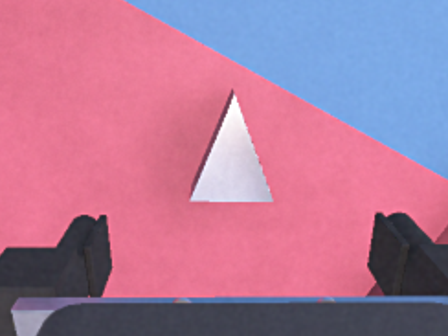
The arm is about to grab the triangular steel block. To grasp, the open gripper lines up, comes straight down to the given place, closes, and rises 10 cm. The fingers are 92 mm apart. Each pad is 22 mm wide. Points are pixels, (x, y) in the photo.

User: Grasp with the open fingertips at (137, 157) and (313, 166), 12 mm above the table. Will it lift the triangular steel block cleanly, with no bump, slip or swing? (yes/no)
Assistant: yes
